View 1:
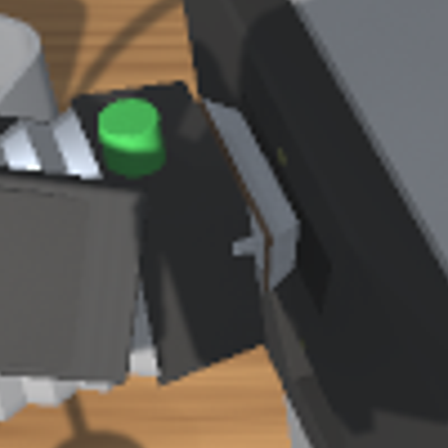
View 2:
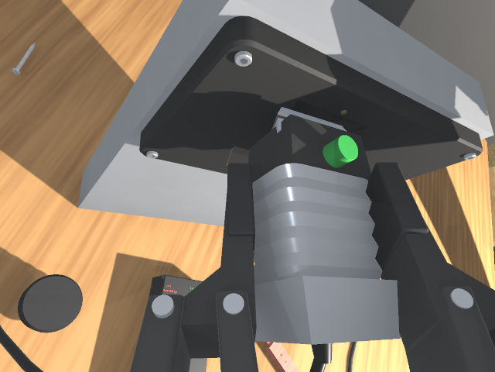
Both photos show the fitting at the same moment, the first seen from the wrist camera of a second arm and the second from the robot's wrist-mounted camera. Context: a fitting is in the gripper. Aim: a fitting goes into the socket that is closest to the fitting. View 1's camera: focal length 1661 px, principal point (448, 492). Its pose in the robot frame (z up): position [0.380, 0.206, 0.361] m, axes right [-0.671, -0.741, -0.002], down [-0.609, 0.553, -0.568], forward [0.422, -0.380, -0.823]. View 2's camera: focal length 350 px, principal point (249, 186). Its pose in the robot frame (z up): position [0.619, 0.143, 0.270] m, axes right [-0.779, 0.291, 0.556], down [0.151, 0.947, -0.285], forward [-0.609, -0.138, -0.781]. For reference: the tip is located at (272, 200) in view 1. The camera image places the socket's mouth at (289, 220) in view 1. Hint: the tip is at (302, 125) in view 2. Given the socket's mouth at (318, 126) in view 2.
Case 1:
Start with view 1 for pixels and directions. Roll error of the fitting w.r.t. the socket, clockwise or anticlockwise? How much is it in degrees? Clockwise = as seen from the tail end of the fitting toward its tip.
anticlockwise, 4°
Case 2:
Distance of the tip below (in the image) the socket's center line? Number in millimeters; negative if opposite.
-3
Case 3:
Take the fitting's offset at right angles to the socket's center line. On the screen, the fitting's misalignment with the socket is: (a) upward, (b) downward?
(a) upward
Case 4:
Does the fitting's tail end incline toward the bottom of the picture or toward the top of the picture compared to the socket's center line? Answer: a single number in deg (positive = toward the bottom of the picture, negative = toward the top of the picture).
-2
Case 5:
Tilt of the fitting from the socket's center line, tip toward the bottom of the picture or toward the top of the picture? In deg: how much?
down, 2°
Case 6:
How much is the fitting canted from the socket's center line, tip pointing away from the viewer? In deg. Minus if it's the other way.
1
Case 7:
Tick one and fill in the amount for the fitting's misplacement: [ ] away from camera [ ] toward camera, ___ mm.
Away from camera, 6 mm
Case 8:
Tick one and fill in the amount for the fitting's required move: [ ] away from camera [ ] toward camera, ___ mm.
Toward camera, 6 mm
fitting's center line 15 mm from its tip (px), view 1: (171, 227)
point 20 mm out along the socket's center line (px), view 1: (153, 262)
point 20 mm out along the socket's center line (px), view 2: (323, 177)
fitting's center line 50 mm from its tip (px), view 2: (314, 266)
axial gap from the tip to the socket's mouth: 0 mm
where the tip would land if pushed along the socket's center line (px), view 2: (301, 124)
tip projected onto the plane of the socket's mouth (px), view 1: (275, 199)
